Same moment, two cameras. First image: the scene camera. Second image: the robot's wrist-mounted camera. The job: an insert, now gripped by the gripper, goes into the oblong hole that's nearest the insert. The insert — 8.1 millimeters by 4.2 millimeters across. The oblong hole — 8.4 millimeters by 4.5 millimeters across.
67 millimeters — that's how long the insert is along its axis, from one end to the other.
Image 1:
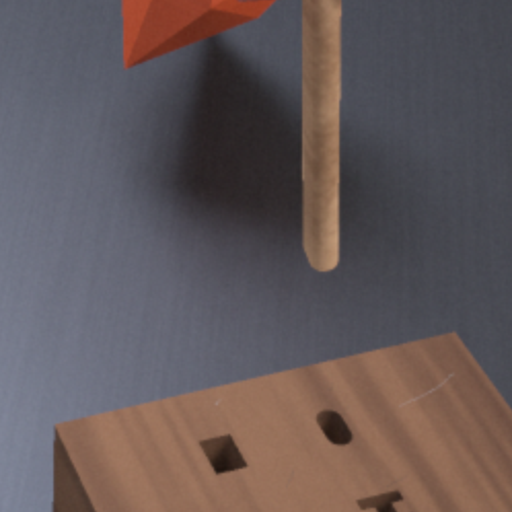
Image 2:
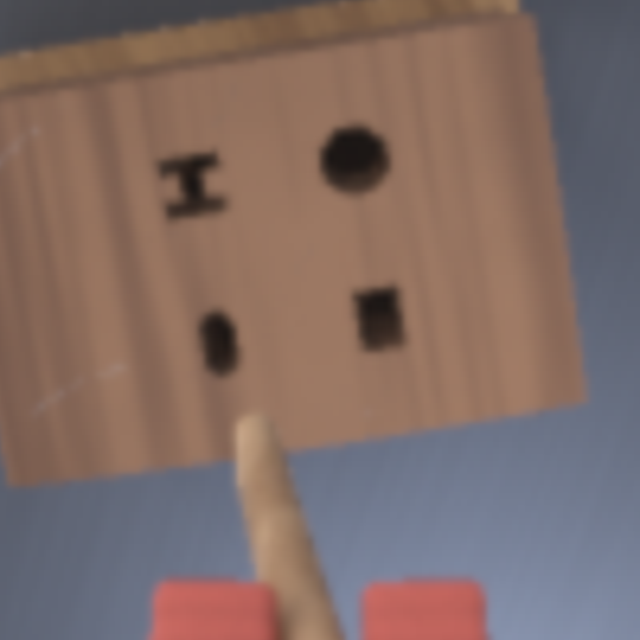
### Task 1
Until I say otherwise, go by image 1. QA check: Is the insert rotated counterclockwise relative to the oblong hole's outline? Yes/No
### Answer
No
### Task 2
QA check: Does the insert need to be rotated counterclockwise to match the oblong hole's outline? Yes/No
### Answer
Yes
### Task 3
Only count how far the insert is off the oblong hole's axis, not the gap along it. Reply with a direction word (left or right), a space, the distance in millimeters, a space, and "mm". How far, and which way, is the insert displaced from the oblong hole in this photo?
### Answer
left 6.3 mm
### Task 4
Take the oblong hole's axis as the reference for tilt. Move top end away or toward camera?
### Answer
away
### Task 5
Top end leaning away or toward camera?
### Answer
toward
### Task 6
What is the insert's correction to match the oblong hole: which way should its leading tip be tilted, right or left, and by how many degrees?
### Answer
Left, 6.0 degrees
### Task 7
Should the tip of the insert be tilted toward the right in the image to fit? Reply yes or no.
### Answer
no
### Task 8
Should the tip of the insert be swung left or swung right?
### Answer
It should be swung left.
